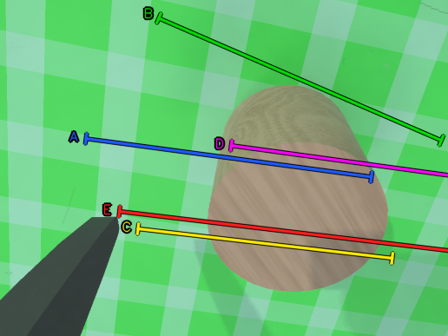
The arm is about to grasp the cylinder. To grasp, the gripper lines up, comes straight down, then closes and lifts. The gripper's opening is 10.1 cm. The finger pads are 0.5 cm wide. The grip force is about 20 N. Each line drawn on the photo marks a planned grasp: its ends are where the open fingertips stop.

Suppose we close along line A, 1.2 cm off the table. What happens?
It's held firmly, and lifts cleanly.
